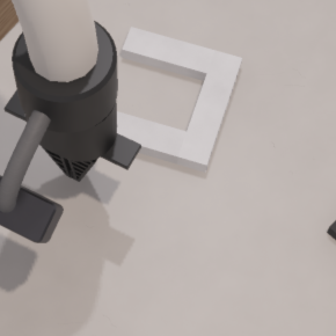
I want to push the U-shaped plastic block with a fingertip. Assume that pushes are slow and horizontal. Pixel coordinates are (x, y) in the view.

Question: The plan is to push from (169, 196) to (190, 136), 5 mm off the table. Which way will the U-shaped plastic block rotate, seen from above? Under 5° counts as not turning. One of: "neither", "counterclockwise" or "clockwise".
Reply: counterclockwise
